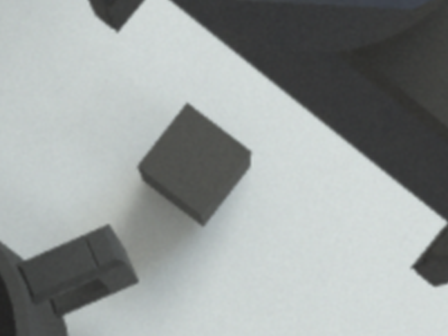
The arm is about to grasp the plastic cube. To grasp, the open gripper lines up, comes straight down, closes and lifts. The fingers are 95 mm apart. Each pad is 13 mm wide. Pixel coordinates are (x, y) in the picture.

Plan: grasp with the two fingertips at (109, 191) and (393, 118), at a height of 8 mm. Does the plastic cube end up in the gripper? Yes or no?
Yes
